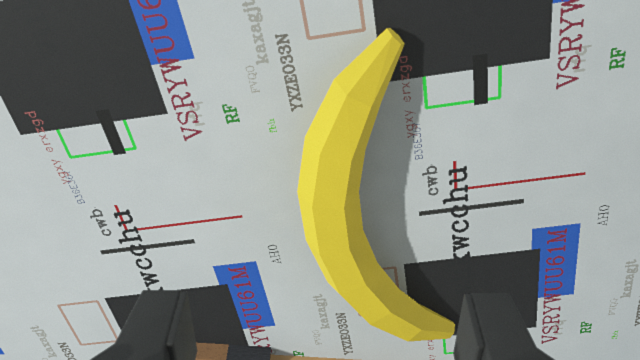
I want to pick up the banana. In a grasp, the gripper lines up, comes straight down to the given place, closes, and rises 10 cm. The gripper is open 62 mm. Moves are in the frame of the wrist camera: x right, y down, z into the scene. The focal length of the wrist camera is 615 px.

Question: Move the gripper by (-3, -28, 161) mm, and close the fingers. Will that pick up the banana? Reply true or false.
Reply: true

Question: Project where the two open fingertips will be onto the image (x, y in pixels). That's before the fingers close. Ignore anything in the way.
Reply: (253, 189) and (378, 190)
